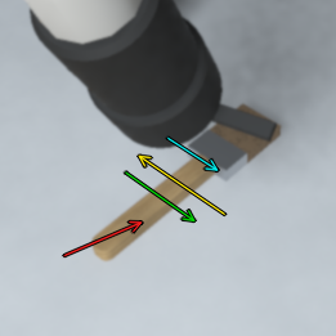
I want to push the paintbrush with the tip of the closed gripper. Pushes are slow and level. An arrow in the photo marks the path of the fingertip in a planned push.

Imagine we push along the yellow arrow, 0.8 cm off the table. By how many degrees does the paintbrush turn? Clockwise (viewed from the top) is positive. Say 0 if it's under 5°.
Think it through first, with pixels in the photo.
The push goes from (224, 214) to (139, 156).
In the photo, it goes mostly left.
The center of mass is at (202, 167).
The push's line passes below the center of mass.
Pushing left, below the center of mass, turns it clockwise.
Answer: 36
